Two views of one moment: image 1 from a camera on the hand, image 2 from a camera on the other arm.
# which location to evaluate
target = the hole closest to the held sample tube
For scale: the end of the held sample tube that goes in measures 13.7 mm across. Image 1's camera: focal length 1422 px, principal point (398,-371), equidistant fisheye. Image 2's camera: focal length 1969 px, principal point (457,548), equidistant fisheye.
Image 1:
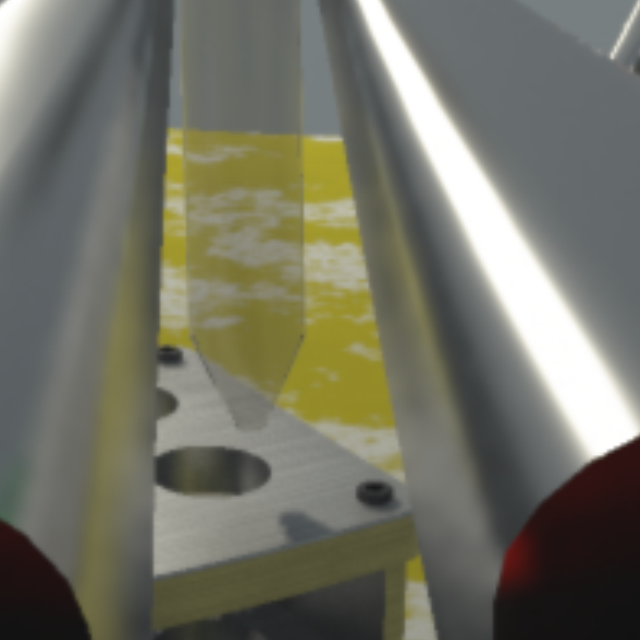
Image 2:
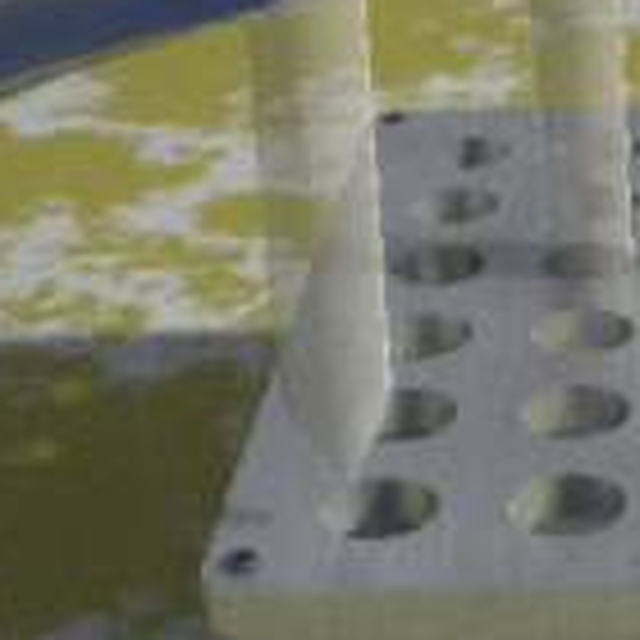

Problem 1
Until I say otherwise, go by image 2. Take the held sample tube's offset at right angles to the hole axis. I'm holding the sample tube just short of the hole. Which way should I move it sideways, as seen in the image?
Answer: Right.

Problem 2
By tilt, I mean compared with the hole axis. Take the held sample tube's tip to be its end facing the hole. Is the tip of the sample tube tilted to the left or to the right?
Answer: The tip is tilted to the left.

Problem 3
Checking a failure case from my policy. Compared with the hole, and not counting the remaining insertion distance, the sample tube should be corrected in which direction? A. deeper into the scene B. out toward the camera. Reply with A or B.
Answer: A

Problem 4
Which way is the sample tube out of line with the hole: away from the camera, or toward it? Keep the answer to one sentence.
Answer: It is out of line toward the camera.

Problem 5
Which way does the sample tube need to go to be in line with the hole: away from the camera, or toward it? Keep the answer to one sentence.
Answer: It needs to go away from the camera.
